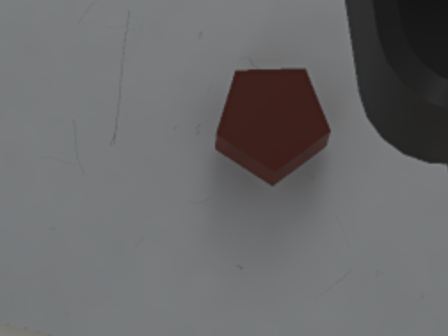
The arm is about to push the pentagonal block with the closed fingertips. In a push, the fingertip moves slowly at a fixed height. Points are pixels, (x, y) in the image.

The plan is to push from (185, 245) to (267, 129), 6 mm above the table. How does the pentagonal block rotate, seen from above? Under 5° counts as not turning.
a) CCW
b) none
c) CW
b
